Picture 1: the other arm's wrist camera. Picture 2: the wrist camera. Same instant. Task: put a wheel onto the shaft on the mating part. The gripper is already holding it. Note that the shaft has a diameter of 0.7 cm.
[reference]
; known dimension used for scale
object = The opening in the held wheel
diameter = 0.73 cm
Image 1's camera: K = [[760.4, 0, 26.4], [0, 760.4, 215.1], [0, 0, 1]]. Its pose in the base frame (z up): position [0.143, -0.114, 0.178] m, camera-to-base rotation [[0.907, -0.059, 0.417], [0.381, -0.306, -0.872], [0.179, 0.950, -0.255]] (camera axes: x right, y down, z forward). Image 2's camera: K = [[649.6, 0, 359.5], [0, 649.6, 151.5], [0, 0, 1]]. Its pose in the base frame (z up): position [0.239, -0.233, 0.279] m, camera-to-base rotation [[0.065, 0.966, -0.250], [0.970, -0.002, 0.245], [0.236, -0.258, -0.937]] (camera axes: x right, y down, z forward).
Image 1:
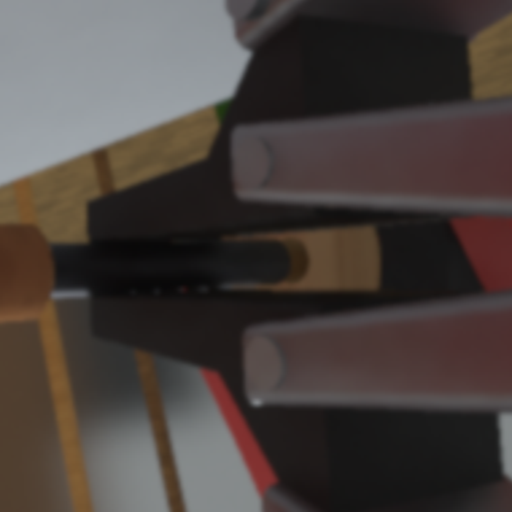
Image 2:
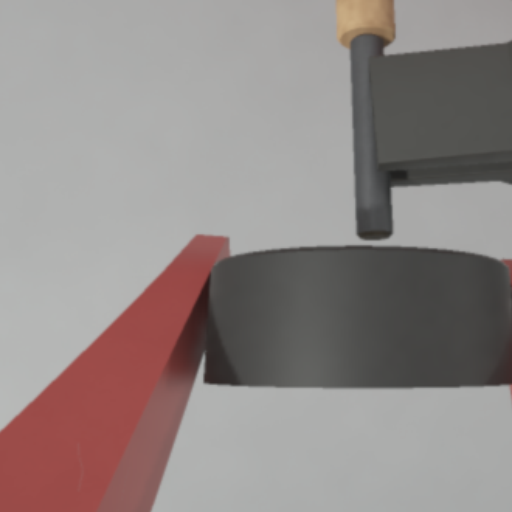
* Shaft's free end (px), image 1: (277, 261)
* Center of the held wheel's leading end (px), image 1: (290, 260)
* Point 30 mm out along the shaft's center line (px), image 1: (412, 256)
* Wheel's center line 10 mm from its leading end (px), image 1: (334, 258)
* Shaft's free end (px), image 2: (375, 237)
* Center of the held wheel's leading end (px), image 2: (360, 269)
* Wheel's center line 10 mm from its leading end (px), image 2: (360, 325)
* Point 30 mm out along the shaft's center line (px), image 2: (382, 411)
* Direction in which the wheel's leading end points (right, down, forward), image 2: [0.00, -0.95, 0.31]
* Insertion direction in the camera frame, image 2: [-0.04, -0.95, 0.30]
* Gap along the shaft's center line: 5.6 mm
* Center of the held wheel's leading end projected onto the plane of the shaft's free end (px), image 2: (359, 238)
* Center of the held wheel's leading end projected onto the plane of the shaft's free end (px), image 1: (263, 261)
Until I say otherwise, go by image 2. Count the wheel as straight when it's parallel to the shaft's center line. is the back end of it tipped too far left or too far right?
left
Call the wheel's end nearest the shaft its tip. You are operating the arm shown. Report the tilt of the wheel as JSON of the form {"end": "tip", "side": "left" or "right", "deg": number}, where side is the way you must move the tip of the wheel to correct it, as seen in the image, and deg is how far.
{"end": "tip", "side": "left", "deg": 2}
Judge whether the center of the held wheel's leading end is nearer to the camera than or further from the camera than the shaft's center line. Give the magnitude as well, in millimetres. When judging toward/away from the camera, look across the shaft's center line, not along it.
0.1 mm further
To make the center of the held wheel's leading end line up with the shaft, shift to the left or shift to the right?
Right
